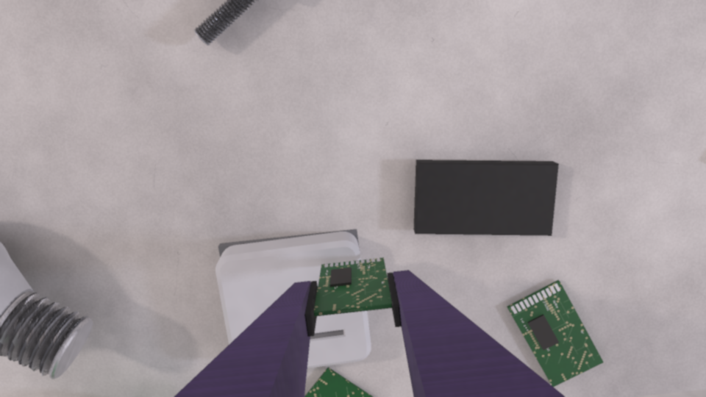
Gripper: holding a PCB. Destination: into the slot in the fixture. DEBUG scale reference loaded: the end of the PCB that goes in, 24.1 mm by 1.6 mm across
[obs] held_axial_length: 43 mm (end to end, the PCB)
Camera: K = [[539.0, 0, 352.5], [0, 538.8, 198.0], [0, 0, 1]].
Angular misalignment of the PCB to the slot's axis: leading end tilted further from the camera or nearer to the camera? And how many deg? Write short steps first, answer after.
If it were straight, the PCB would be seen about 20° from end-on
It's seen about 20° from end-on
Its rear end leans 20 - 20 = 0°
Final answer: 0°
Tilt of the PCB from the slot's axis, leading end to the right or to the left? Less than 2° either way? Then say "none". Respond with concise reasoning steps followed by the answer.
Leading end at [352, 262]
30 mm back along its center line: [352, 293]
If it were straight, that would be at [358, 293]
The difference has a component of 5.1 px to the left
At about 3.02 px/mm, that's 5.1 / 3.02 = 1.7 mm
Its rear end leans asin(1.7 / 30) = 3° that way, so its leading end points to the right
Final answer: right
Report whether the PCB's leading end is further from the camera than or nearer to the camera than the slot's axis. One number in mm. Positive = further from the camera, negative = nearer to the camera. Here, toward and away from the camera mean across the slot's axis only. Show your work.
Leading end at [352, 262], slot at [313, 337]
Gap along the axis ≈ 2.6 mm
Pushed straight in, it lands at [352, 260]
Its miss has a component of 74.0 px nearer to the camera
Scale that way ≈ 2.36 px/mm
Offset = 74.0 / 2.36 = 31.4 mm
Final answer: -31.4
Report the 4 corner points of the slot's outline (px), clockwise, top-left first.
[281, 338], [343, 330], [344, 335], [282, 343]
